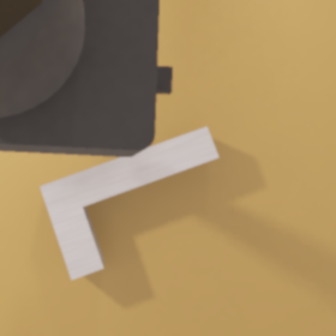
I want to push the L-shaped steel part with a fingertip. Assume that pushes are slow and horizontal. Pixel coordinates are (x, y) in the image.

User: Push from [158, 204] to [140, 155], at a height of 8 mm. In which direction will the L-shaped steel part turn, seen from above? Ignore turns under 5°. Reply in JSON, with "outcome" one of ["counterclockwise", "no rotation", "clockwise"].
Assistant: {"outcome": "counterclockwise"}
